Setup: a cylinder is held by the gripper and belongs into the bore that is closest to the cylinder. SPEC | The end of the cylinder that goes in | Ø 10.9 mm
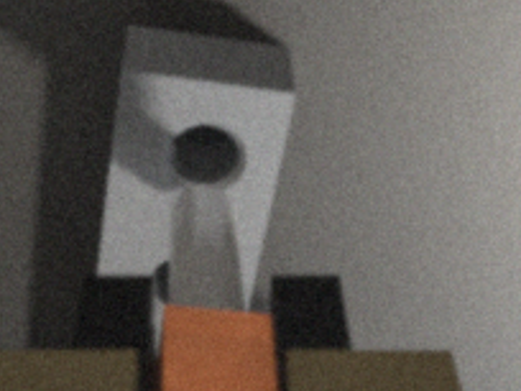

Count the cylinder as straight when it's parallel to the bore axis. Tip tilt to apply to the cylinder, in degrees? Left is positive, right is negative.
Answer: -2°

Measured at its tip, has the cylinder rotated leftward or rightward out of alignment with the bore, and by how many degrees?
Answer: Leftward, 2°

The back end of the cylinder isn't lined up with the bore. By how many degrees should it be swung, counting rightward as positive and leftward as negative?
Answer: -2°

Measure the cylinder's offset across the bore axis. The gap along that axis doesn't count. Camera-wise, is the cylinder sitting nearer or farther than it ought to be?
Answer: farther

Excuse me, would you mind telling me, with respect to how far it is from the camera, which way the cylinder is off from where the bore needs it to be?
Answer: Too far from the camera

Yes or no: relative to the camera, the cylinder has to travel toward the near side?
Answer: Yes
